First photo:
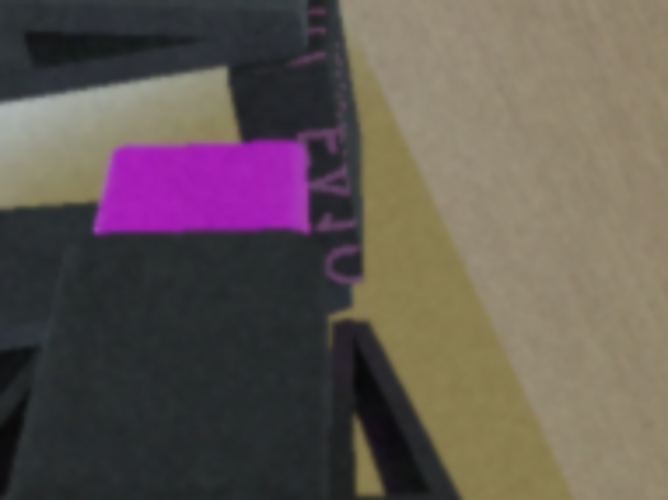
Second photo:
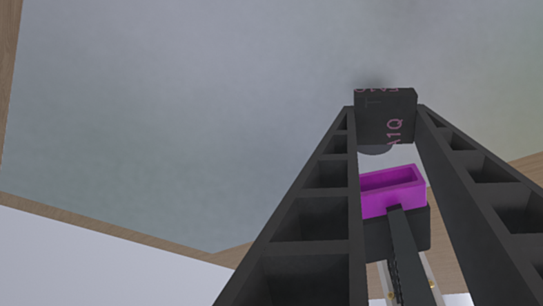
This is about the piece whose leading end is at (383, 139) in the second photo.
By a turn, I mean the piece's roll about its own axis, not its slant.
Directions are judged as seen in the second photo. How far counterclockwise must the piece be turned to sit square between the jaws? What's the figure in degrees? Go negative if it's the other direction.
0
